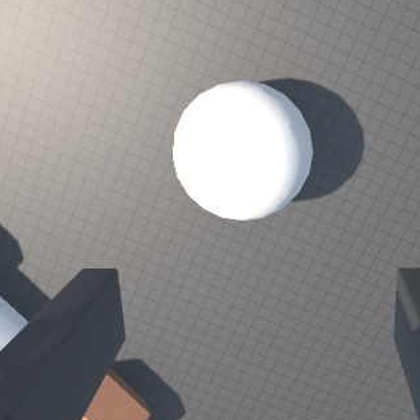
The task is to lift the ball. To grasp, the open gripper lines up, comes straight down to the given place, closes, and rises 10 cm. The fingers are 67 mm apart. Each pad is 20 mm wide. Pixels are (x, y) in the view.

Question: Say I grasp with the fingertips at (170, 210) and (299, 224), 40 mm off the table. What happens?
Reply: It slips out as the fingers close.
